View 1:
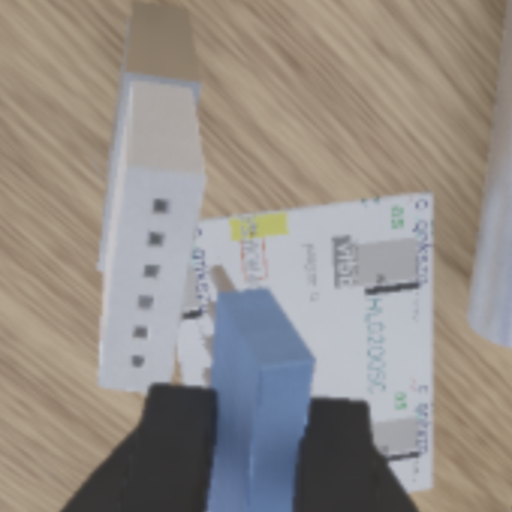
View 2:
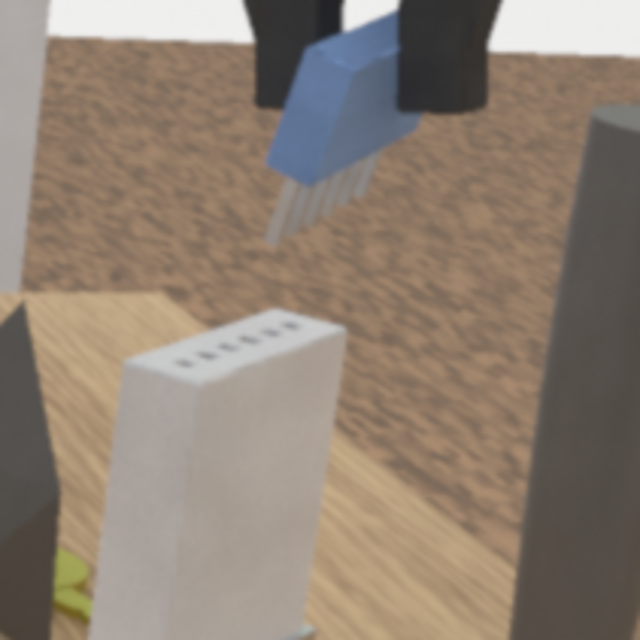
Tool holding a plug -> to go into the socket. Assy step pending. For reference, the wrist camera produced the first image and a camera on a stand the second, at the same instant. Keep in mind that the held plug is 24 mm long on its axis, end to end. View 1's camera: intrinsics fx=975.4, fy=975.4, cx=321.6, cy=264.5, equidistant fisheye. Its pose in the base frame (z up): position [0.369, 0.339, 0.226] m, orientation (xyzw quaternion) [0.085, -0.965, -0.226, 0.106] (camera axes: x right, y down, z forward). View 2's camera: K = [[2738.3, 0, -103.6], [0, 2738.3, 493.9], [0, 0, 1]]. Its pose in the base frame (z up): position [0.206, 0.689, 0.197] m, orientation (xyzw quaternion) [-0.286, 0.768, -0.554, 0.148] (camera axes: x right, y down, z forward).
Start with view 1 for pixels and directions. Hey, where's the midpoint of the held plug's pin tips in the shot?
(209, 356)
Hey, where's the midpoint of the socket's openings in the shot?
(148, 288)
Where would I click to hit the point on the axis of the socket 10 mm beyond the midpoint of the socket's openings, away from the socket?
(149, 323)
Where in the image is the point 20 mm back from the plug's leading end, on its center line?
(262, 456)
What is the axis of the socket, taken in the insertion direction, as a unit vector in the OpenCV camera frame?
[-0.17, -0.45, 0.88]
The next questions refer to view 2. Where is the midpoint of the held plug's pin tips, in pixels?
(316, 217)
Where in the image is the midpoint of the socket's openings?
(239, 343)
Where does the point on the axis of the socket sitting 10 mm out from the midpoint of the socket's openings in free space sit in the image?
(250, 264)
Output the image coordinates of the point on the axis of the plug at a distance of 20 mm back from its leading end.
(374, 63)
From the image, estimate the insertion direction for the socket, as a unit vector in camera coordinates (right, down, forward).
[-0.09, 0.94, 0.34]
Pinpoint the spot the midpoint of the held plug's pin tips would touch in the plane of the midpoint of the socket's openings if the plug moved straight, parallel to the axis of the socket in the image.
(295, 358)
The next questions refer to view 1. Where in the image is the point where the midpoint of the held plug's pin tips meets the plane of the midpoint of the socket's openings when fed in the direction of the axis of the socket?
(201, 291)
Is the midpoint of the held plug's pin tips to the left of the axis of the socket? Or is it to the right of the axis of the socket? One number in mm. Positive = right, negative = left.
8
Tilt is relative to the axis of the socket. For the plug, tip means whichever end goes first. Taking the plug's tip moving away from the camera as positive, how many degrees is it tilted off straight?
-5°
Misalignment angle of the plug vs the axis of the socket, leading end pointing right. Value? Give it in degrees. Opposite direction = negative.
-13
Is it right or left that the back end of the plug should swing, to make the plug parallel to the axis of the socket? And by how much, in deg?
Left, 13°
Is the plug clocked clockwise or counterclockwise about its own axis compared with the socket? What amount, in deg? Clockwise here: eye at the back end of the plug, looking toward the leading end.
Counterclockwise, 6°
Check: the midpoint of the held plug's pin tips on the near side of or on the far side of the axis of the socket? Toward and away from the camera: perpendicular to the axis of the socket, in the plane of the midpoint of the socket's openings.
Far side
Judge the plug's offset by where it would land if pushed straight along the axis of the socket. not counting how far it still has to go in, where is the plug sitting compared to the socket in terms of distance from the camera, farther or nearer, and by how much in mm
farther, 1 mm
